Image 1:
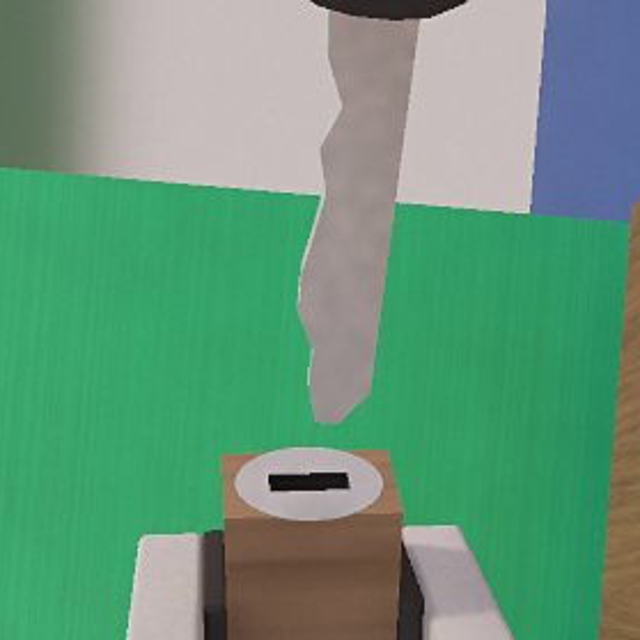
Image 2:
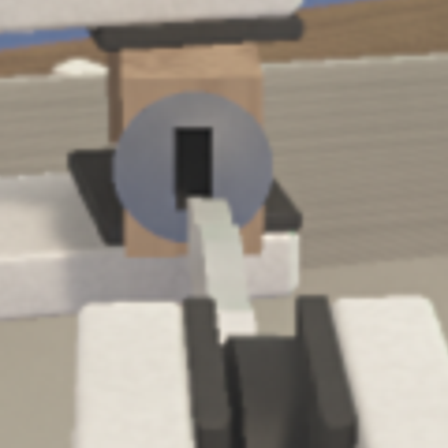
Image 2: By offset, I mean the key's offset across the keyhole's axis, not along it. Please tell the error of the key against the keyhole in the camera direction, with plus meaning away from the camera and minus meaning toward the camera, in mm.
+1.5 mm
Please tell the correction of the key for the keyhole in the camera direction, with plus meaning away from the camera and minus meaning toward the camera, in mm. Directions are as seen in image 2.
-1.5 mm
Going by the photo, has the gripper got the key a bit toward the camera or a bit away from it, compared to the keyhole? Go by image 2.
A bit away from the camera, 1.5 mm.
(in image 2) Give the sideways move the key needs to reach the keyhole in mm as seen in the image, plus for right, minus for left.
-0.6 mm
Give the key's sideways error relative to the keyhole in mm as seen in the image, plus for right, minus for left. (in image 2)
+0.6 mm
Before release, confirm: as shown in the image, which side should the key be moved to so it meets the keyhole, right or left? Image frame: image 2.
Left
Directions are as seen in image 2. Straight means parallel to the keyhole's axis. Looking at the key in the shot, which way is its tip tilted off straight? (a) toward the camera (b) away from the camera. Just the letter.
a
